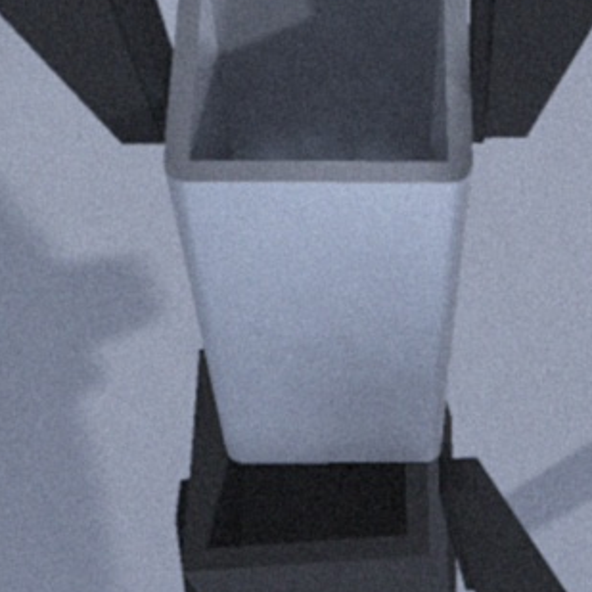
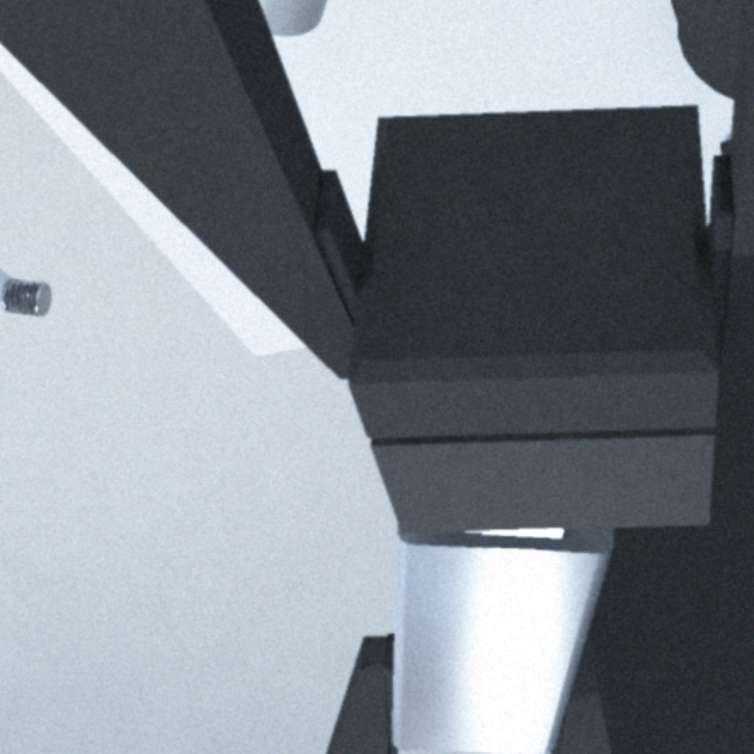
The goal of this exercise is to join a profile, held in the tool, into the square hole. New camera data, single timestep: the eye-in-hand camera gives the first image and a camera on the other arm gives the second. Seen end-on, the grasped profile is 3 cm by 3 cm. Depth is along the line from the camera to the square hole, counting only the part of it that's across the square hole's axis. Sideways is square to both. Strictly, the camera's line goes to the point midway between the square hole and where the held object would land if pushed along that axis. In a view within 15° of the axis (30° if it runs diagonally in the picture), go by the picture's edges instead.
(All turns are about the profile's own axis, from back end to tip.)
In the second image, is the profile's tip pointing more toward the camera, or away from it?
Toward
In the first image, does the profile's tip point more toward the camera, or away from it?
Away
